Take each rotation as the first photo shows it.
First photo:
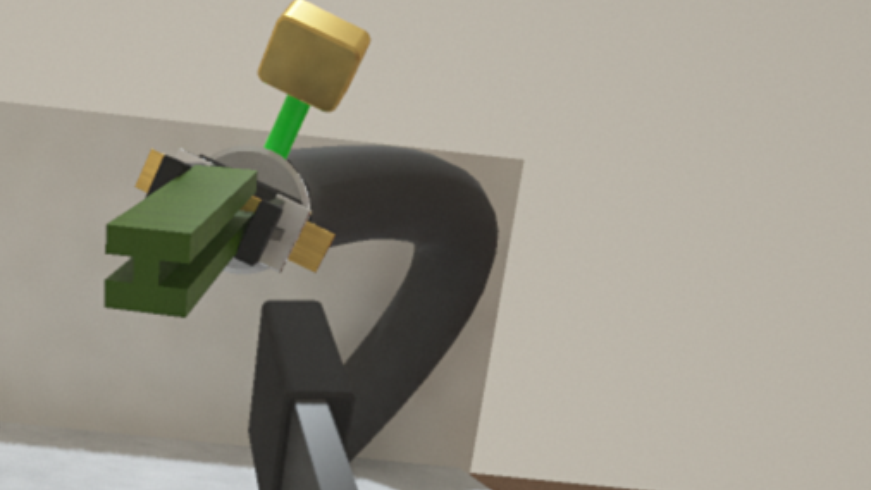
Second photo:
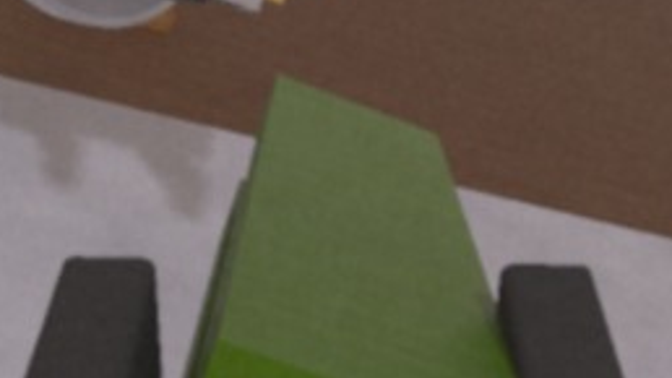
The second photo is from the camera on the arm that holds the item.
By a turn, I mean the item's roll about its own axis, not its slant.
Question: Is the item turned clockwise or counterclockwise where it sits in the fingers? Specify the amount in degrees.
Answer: counterclockwise, 20°

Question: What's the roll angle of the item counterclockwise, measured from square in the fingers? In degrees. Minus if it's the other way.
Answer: 20

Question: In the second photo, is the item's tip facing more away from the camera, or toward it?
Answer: away
